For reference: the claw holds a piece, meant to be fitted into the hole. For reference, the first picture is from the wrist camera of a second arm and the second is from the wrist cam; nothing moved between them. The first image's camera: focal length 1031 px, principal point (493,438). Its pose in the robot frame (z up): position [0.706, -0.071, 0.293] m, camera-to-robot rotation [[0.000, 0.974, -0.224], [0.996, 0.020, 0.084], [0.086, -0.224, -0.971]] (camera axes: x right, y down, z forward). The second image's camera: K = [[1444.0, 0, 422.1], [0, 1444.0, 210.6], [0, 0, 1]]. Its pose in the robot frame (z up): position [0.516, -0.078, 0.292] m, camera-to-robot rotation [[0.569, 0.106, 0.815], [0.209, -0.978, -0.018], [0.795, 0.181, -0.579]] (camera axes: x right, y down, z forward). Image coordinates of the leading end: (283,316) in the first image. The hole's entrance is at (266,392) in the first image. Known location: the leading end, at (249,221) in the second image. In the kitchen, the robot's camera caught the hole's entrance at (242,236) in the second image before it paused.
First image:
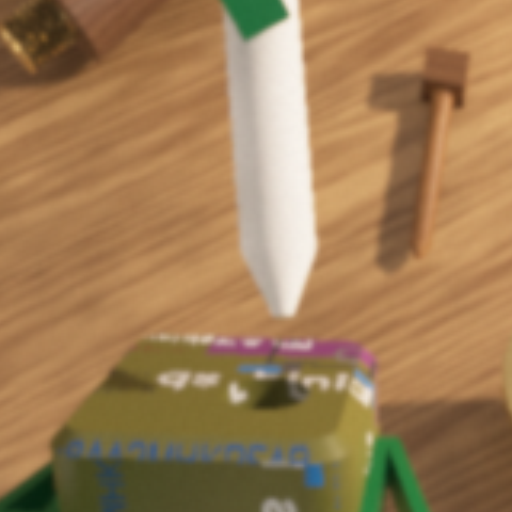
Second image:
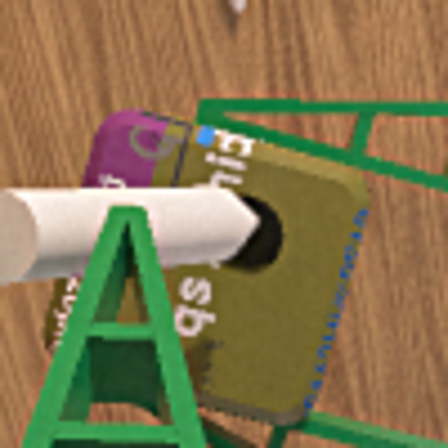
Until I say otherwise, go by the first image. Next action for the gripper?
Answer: Tilt the piece's rear end 27 degrees closer to the camera, pivoting on its leading end. Move the piece 2.7 mm left and 1.8 mm farther from the camera. Then push it straight in.
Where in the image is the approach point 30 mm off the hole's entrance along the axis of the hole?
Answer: (253,169)
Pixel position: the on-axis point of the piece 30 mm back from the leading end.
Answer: (266,88)
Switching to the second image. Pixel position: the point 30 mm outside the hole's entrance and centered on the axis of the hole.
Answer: (221,250)
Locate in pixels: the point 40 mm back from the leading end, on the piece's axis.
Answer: (57,233)
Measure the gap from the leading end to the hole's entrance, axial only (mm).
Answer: 11.4 mm
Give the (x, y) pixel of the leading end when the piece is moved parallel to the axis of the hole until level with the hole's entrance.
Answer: (255,217)
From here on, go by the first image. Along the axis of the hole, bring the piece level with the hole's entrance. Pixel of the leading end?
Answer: (287,397)
